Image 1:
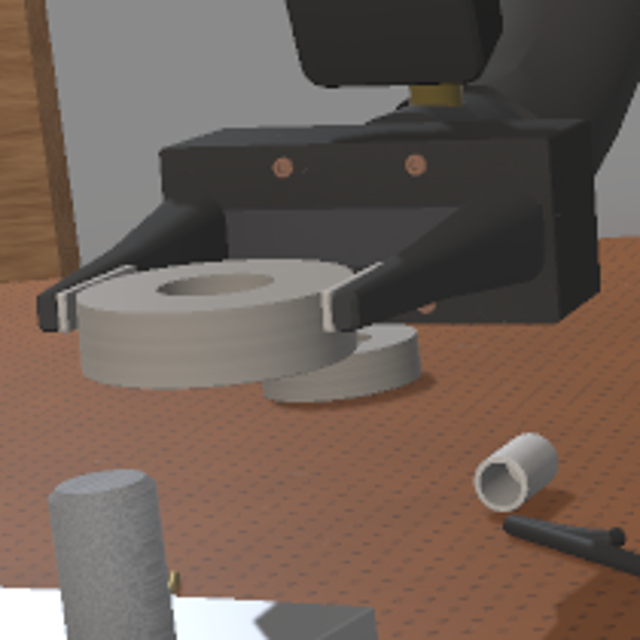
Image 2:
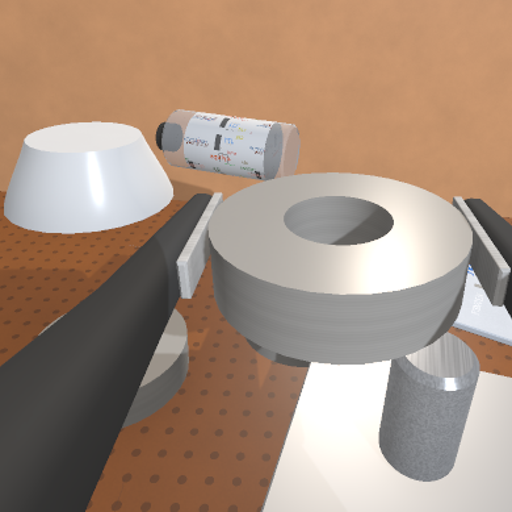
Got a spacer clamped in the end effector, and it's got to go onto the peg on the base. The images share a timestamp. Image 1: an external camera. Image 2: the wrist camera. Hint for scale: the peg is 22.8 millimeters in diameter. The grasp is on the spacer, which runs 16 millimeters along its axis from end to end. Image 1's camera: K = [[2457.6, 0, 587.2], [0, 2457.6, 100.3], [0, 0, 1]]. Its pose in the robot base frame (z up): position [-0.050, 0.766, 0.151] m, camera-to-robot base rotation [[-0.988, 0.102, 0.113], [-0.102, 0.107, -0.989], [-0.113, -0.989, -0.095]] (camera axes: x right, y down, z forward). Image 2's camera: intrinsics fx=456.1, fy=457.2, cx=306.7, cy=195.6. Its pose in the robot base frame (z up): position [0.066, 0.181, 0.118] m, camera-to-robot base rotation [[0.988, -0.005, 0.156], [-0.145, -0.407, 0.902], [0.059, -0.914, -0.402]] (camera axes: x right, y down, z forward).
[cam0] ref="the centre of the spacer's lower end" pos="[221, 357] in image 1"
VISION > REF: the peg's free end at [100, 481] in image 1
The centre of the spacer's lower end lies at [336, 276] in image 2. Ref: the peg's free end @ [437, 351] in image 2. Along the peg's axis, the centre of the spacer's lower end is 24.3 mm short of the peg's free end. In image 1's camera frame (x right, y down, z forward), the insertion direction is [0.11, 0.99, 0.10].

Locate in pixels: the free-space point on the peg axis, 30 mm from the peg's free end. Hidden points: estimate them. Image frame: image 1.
[81, 343]
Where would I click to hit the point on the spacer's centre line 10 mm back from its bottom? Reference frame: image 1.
[217, 310]
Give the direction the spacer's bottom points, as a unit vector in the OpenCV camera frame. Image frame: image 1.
[0.06, 0.99, 0.11]
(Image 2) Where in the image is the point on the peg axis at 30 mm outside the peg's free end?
[458, 254]
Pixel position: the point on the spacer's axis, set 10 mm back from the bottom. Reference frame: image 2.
[337, 239]
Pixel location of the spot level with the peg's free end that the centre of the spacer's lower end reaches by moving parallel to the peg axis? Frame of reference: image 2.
[328, 355]
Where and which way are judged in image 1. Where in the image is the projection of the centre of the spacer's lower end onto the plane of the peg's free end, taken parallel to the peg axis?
[236, 470]
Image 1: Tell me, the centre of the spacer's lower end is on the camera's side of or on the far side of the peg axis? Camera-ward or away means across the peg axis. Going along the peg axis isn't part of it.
camera's side
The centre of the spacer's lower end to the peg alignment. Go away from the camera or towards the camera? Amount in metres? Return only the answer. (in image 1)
0.010 m away
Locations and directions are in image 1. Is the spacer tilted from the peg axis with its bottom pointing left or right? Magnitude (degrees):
3 deg left
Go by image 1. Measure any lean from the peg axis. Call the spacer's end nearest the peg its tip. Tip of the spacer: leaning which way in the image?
Left
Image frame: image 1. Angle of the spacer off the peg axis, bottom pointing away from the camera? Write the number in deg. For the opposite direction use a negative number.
1
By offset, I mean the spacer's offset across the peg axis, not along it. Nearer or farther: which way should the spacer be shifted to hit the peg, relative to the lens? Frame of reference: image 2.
Farther
